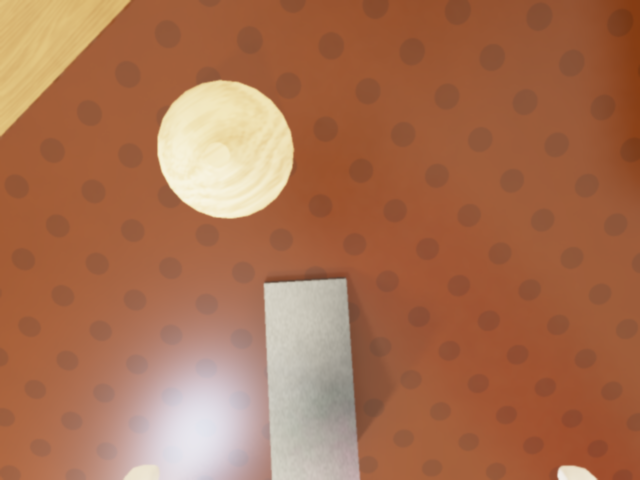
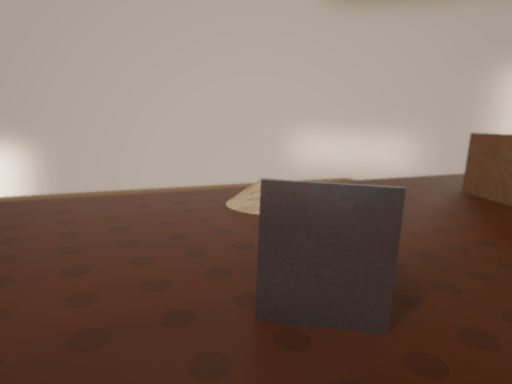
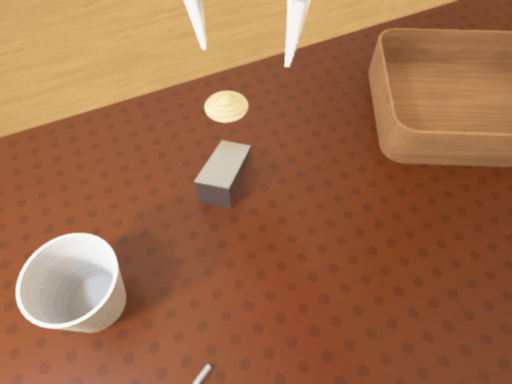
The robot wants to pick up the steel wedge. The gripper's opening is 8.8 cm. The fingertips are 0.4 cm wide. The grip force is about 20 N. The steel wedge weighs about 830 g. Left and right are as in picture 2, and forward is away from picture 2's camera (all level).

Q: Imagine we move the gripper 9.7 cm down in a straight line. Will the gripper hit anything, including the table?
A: No
